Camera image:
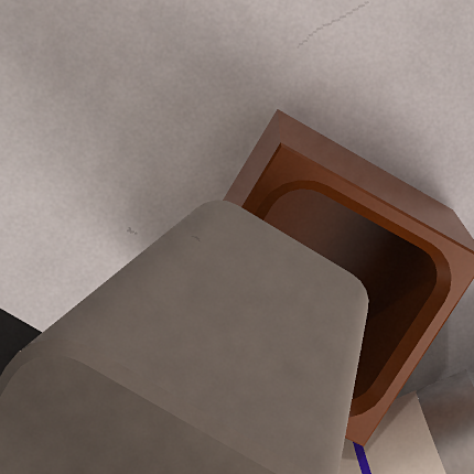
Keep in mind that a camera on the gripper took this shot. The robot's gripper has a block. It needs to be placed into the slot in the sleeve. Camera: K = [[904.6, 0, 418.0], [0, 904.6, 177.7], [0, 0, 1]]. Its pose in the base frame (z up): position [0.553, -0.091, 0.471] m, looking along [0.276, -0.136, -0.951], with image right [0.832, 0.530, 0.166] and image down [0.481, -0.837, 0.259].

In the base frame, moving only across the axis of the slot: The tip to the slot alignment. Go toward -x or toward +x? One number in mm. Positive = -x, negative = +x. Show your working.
Move to the right ≈ 12.1 mm, along [0.83, 0.56, 0.00]
Move further from the camera ≈ 3.5 mm, along [0.56, -0.83, 0.00]
x: 12.1 × 0.83 + 3.5 × 0.56 = 12.0 mm
=> -12.0

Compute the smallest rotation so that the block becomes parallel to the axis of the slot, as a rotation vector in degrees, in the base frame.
[0, 11, 0]

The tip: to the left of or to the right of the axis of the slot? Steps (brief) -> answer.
Tip at [245, 320], slot at [324, 303]
Gap along the axis ≈ 11.6 mm
Pushed straight in, it lands at [246, 290]
Its miss has a component of 77.0 px to the left
Scale that way ≈ 6.35 px/mm
Offset = 77.0 / 6.35 = 12.1 mm
=> Left

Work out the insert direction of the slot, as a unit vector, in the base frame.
[0.00, 0.00, -1.00]

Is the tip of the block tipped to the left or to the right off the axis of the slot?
Right

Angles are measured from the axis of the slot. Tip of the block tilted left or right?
Right

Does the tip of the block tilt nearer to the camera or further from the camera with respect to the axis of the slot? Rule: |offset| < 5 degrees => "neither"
Further

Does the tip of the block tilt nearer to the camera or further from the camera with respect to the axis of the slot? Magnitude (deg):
Further, 6 degrees

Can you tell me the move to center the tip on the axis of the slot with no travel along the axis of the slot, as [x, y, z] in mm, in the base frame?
[12.0, 3.9, 0.0]

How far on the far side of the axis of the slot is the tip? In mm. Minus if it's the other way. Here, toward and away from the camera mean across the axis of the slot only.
-3.5

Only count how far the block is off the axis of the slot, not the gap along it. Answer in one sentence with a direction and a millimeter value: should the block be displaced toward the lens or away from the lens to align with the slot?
It should be displaced 3.5 mm away from the lens.

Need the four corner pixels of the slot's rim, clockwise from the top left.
[290, 179], [452, 268], [355, 417], [192, 339]

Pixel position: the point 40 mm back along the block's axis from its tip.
[171, 445]

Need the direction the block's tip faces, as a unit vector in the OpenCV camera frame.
[0.00, -0.16, 0.99]
